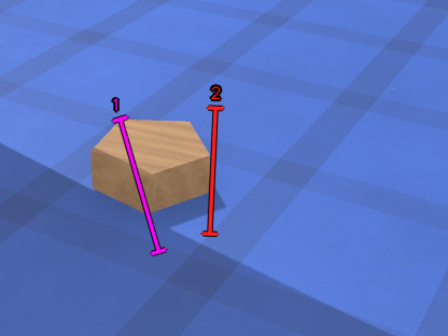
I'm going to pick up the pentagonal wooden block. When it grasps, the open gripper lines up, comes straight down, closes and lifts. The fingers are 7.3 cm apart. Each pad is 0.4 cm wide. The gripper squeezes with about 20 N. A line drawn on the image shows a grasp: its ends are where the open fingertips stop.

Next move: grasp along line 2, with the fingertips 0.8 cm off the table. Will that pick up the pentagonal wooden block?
No.
